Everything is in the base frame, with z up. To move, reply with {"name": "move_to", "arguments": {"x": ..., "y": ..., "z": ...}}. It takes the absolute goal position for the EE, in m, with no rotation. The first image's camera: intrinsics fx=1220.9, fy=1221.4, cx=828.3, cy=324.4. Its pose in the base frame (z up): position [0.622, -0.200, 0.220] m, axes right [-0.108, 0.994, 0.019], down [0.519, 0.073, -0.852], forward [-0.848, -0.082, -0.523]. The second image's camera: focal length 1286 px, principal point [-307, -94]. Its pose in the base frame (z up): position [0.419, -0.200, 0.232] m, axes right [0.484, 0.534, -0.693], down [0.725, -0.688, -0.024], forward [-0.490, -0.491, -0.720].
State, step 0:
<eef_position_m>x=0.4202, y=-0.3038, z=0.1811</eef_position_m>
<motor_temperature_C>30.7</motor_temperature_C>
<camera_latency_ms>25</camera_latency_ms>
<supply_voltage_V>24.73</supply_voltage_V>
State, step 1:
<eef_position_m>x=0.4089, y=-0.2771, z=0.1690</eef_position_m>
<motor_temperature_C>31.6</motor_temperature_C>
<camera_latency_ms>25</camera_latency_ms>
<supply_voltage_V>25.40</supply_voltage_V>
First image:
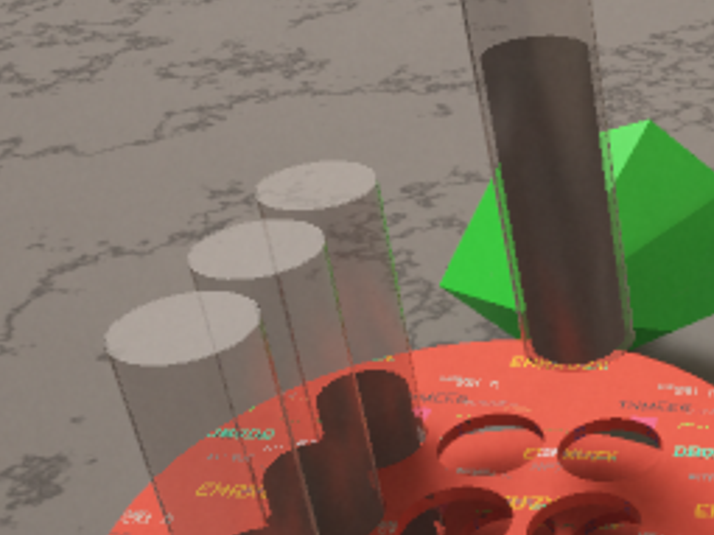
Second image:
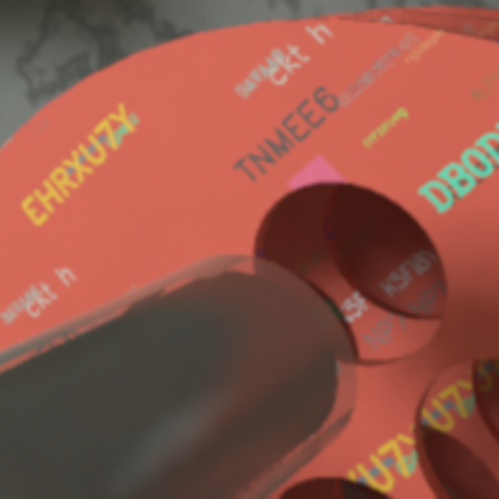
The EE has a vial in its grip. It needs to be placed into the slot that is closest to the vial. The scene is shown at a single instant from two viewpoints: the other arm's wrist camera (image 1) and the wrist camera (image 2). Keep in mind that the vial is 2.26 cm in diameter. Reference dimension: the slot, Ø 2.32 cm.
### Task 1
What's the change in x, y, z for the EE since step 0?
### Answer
x=-0.0113, y=0.0267, z=-0.0121
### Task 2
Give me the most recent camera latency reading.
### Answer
25 ms
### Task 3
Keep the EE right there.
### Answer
{"name": "move_to", "arguments": {"x": 0.4089, "y": -0.2771, "z": 0.1690}}
